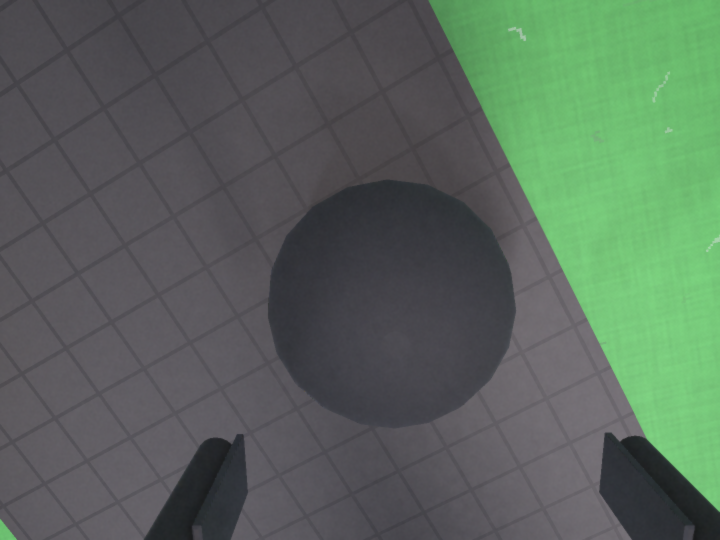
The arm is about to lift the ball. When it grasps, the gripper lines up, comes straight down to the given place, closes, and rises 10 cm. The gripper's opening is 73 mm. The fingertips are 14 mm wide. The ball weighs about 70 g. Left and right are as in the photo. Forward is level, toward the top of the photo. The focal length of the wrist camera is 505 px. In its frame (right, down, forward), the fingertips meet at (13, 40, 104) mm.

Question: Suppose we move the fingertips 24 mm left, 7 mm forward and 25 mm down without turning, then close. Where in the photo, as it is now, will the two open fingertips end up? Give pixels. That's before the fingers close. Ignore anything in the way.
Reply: (175, 378) and (463, 376)

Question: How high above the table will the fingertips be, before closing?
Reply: 35 mm

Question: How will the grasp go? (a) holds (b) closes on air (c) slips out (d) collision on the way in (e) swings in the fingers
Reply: d
